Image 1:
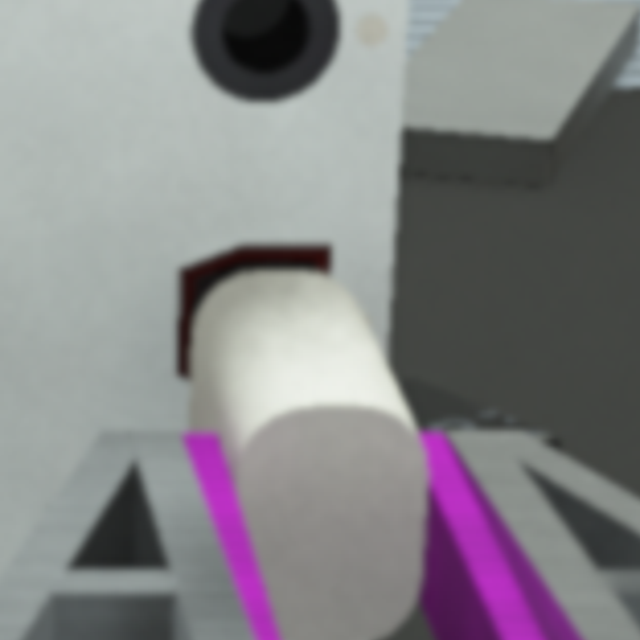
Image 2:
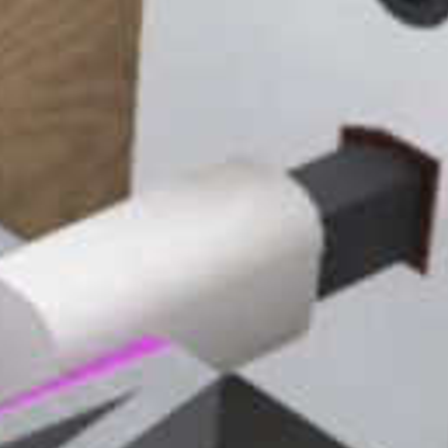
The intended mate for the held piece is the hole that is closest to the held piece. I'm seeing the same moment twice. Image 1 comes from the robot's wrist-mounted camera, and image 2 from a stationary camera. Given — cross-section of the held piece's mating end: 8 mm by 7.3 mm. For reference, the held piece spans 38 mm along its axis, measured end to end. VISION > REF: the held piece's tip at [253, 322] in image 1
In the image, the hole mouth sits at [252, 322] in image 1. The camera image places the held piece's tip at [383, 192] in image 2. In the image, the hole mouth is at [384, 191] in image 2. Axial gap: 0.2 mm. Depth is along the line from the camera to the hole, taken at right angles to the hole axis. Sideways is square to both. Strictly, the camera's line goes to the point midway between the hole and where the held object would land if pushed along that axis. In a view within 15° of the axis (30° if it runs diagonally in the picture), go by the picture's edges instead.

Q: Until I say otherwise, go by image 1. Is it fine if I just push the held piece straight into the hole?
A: Yes. It's lined up and straight, so slide it straight in.
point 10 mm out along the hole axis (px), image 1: [270, 369]
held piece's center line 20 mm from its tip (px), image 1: [290, 422]
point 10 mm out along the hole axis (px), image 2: [289, 235]
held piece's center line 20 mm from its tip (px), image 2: [189, 282]
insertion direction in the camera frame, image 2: [0.85, -0.33, 0.41]
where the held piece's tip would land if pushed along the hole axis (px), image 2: [385, 191]
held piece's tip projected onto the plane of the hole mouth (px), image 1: [253, 321]
